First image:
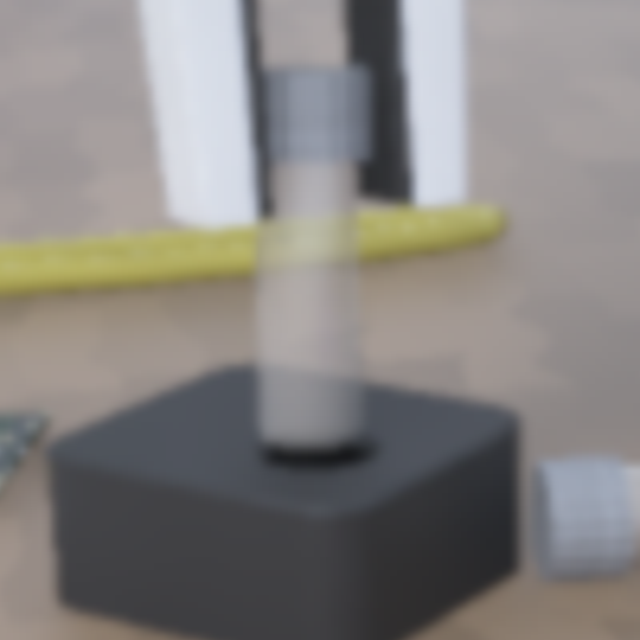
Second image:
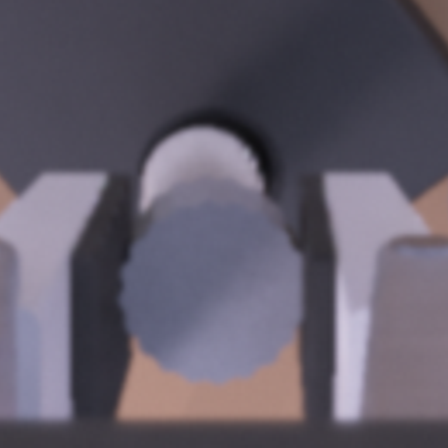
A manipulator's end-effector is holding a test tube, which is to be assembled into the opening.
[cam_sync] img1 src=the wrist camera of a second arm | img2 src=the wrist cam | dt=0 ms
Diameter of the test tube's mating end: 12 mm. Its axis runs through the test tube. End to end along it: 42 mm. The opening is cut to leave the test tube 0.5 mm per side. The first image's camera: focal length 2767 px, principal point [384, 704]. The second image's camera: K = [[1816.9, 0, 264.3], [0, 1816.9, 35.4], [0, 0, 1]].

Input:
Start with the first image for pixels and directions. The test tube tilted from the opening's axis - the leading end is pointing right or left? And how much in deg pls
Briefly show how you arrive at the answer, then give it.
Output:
Leading end at [309, 436]
30 mm back along its center line: [306, 176]
If it were straight, that would be at [302, 182]
The difference has a component of 4.1 px right
At about 8.81 px/mm, that's 4.1 / 8.81 = 0.5 mm
Its tail end leans asin(0.5 / 30) = 1° that way, so its leading end points left
=> Left, 1 degree
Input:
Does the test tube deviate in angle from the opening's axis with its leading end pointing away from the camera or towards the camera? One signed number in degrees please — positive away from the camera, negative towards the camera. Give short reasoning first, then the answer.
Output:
If it were straight, the test tube would be seen about 72° from end-on
It's seen about 80° from end-on
Its tail end leans 80 - 72 = 8° away from the camera, so its leading end points towards the camera
=> -8
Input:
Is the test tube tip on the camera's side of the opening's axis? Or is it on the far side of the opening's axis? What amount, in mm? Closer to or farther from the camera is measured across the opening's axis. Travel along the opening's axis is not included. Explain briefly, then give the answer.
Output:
The first image: leading end at [309, 436], opening at [317, 449]
The second image: leading end at [201, 185], opening at [211, 177]
Let g be the gap along the axis, d the offset away from the first image's camera, and s the offset to the right in the first image
s ≈ -0.9 mm
In the first image it looks 1.6 mm out along the axis: 0.95 g + 0.32 d = 1.6
In the second image it looks 0.8 mm out along the axis: 0.33 g - 0.92 d + 0.2 s = 0.8
Solving: g = 1.8 mm, d = -0.4 mm
=> Camera's side, 0.4 mm
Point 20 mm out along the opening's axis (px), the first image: [313, 283]
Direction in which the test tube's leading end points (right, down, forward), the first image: [0.00, 0.96, 0.27]
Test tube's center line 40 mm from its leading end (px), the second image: [213, 286]
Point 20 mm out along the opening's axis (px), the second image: [205, 248]
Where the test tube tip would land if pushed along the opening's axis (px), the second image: [202, 179]
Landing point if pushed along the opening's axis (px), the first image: [310, 450]
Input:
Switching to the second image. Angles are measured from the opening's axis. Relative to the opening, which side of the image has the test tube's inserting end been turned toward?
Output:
Left
